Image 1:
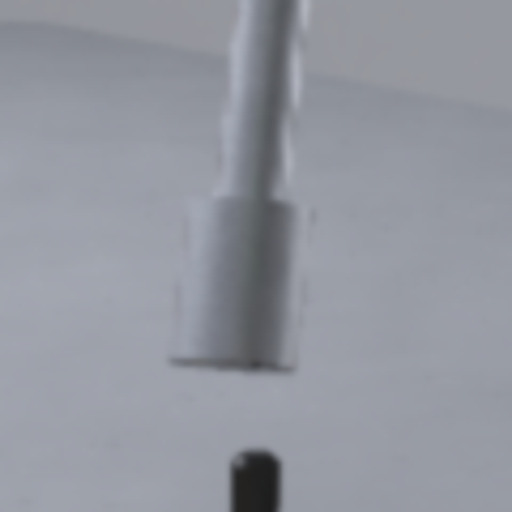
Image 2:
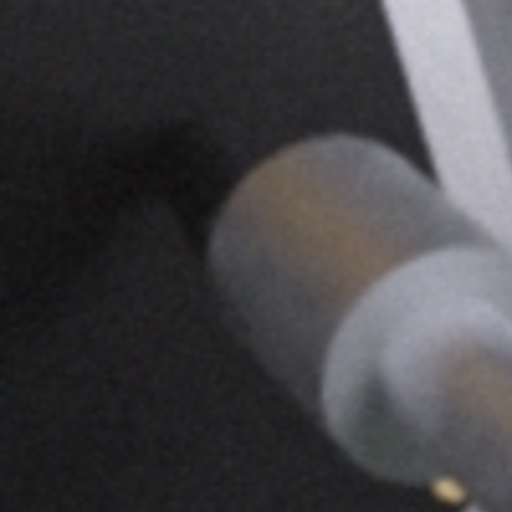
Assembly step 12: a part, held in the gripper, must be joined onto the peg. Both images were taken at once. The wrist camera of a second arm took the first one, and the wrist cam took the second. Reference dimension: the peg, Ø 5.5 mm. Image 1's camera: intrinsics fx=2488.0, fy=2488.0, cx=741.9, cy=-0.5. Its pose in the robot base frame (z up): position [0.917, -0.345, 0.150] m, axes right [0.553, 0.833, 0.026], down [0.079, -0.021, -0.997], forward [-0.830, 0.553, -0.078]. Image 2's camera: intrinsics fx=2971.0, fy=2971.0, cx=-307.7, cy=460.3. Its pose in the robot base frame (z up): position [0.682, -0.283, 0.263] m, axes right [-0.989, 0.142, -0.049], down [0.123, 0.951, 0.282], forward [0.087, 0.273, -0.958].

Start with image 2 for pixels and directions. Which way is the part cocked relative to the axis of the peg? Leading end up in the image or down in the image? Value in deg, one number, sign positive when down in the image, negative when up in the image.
-9
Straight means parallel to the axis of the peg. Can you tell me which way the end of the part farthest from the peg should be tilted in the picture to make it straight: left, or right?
Left
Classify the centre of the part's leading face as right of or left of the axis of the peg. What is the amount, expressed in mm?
Right, 4 mm
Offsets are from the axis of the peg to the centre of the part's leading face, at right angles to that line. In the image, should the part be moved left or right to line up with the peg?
Left
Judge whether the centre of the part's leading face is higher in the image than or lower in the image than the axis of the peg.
Higher
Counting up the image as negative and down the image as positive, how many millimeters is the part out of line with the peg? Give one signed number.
-2 mm
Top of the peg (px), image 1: [256, 454]
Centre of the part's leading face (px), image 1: [232, 367]
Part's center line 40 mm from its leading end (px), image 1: [270, 17]
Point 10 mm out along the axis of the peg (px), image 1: [257, 365]
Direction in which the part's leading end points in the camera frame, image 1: [-0.07, 0.97, -0.22]
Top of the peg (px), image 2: [239, 245]
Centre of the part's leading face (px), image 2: [318, 246]
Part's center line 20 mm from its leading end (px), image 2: [459, 381]
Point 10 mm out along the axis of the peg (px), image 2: [260, 280]
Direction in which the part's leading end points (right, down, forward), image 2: [-0.20, -0.43, 0.88]
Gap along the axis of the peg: 9 mm
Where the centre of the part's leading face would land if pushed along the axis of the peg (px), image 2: [296, 216]
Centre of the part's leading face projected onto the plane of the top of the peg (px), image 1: [231, 447]
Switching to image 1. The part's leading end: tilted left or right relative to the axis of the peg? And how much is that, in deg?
Left, 6°
